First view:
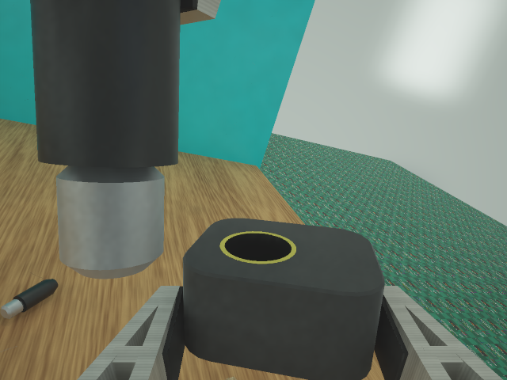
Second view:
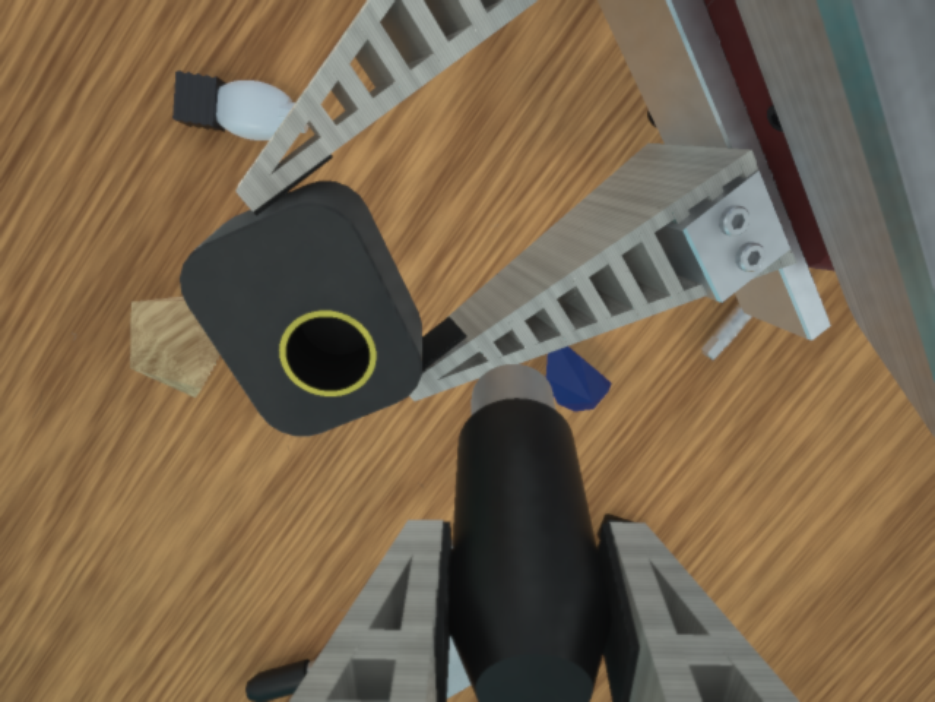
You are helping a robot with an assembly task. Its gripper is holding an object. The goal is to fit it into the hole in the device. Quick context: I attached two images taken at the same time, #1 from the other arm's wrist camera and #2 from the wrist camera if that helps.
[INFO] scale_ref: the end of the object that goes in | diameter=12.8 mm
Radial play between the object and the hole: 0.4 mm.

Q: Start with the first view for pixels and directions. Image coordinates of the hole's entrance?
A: (258, 246)
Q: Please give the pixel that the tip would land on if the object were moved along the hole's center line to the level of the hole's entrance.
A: (117, 305)
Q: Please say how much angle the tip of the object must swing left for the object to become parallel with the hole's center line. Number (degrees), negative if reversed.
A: -1.1
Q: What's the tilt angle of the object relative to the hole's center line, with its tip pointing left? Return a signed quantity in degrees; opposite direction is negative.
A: 1.1
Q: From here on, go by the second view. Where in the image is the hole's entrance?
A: (328, 354)
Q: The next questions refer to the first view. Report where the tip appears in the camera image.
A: (114, 265)
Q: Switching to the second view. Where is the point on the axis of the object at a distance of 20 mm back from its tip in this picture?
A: (517, 475)
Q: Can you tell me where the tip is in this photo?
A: (511, 392)
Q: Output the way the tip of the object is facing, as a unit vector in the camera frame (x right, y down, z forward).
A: [0.02, -0.48, 0.88]
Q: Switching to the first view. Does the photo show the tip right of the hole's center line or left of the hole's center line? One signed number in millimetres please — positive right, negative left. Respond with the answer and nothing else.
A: -22.9
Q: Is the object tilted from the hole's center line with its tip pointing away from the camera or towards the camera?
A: Towards
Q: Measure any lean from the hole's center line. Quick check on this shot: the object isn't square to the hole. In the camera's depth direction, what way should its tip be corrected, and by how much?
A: Away from the camera, 6.0°
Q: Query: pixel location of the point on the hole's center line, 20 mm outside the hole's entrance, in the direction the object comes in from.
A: (263, 147)
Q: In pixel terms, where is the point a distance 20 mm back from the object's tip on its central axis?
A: (112, 113)
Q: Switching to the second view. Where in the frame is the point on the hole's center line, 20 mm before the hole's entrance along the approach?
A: (308, 420)
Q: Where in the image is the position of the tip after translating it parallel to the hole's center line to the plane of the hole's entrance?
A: (506, 374)
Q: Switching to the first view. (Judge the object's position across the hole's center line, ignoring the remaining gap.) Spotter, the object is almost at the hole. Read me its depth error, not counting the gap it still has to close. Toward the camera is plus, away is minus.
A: +18.8 mm
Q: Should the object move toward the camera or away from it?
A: away
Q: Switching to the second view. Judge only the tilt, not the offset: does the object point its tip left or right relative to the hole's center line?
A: Right
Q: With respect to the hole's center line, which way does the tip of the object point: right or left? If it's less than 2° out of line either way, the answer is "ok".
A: Right
